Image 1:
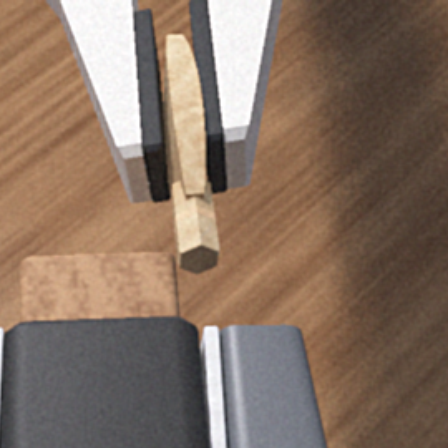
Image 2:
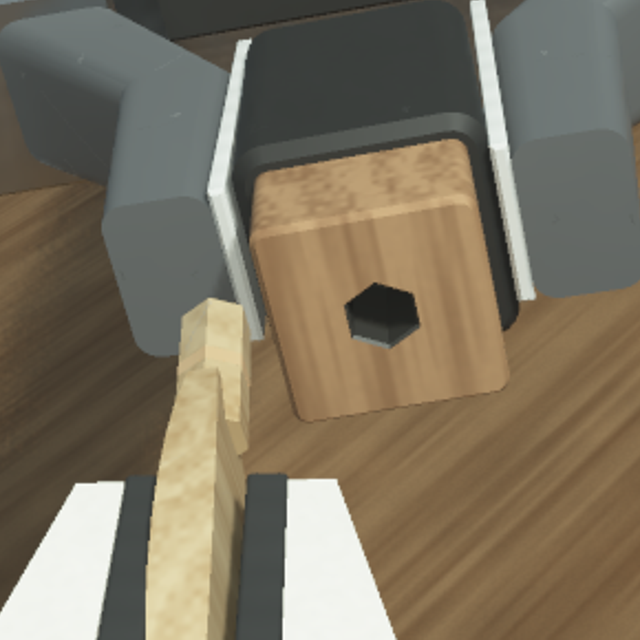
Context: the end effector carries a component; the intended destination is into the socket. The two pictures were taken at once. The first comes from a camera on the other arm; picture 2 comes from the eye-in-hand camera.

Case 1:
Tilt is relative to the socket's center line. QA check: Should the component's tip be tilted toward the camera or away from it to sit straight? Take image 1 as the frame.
The tip should be tilted 8° away from the camera.
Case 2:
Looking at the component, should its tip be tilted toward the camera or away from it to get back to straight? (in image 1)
away
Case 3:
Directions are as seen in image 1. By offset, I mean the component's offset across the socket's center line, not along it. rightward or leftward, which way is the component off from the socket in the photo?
rightward
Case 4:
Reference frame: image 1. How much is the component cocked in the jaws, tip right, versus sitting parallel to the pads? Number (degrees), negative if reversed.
+1
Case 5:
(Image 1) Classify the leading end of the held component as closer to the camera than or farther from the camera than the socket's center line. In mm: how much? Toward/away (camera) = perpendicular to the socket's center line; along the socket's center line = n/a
2 mm closer
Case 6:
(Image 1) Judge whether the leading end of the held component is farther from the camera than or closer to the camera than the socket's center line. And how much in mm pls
2 mm closer
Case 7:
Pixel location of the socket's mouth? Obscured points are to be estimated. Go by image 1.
x=97, y=296
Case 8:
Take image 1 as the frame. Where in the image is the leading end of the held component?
x=198, y=259
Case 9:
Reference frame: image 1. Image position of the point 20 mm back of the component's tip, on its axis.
x=181, y=122
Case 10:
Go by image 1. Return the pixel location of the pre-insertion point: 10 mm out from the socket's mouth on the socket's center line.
x=94, y=213
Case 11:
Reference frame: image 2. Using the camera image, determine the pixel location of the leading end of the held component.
x=217, y=322
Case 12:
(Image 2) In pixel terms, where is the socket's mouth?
x=382, y=316
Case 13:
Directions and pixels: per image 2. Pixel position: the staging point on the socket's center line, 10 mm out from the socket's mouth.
x=388, y=421
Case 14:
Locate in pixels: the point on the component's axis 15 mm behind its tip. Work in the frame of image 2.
x=206, y=525
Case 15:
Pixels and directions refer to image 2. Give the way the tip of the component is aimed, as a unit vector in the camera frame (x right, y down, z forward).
[-0.02, -0.51, 0.86]
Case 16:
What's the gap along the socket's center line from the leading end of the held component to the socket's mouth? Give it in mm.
2 mm
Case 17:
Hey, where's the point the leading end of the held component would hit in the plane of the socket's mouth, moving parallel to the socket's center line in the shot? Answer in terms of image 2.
x=219, y=304
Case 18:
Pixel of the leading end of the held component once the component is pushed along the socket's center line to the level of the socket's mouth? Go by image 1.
x=200, y=276
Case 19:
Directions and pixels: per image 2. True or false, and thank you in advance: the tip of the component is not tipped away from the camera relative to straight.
True
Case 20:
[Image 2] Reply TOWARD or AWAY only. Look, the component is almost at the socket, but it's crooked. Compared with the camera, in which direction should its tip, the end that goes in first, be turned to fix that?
AWAY
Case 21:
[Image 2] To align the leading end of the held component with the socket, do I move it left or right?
right
